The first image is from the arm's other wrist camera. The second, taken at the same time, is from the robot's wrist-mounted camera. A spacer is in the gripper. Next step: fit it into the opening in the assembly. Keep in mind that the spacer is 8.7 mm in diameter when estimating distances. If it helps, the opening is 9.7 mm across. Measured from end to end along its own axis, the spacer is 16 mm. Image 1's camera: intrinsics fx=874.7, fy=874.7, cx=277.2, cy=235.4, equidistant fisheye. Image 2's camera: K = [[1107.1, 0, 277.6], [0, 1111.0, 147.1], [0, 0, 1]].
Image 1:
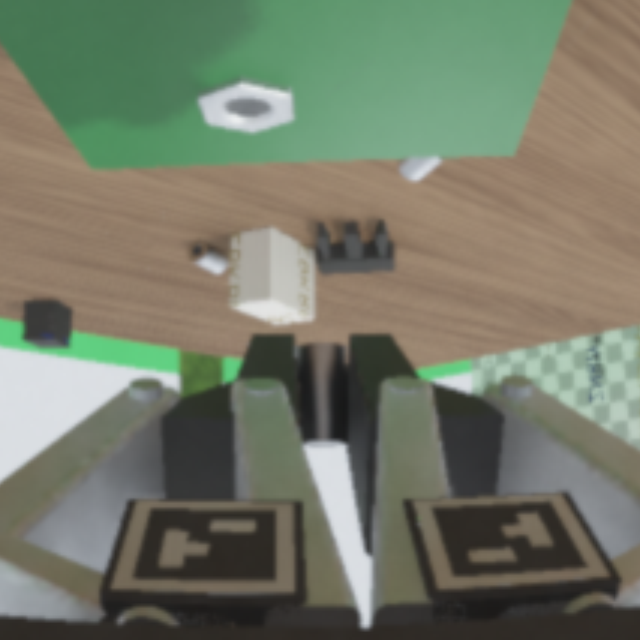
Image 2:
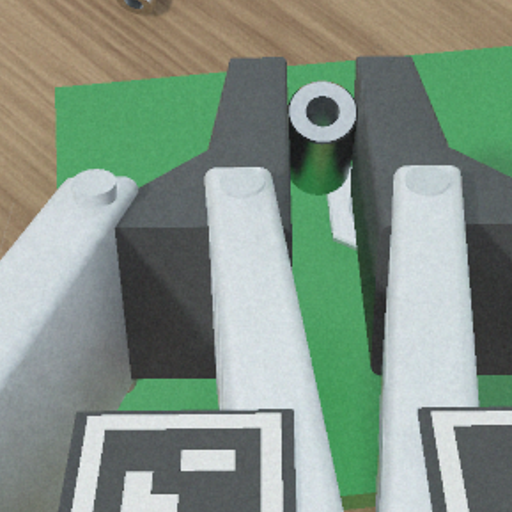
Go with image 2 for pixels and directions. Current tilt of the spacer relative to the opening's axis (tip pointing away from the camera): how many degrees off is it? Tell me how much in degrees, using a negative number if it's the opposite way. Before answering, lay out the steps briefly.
If it were straight, the spacer would be seen about 24° from end-on
It's seen about 24° from end-on
Its tail end leans 24 - 24 = 0°
So: 0
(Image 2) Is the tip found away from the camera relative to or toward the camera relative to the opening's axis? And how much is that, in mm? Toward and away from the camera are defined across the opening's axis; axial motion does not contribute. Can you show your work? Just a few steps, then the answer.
Image 2: tip at x=318, y=165, opening at x=379, y=204
Image 1: tip at x=321, y=347, opening at x=247, y=110
Let g be the gap along the axis, d the offset away from image 2's camera, and s the offset to the right in image 2
s ≈ -10.4 mm
In image 2 it looks 3.3 mm out along the axis: 0.38 g + 0.92 d + 0.06 s = 3.3
In image 1 it looks 39.0 mm out along the axis: 0.89 g + 0.44 d - 0.07 s = 39.0
Solving: g = 51.4 mm, d = -17.0 mm
So: 17.0 mm toward
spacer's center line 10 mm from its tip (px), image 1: x=321, y=406
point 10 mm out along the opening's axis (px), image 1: x=246, y=155
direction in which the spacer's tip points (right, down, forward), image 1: [0.00, -0.95, 0.32]
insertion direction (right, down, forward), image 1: [0.00, -0.95, 0.32]
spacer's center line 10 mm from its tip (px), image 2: x=320, y=133
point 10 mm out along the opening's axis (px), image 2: x=384, y=183
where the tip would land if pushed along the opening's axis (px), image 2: x=308, y=282
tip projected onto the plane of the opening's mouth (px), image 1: x=316, y=75
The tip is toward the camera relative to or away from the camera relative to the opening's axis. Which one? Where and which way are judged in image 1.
toward
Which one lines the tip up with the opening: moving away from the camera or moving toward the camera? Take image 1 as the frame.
away
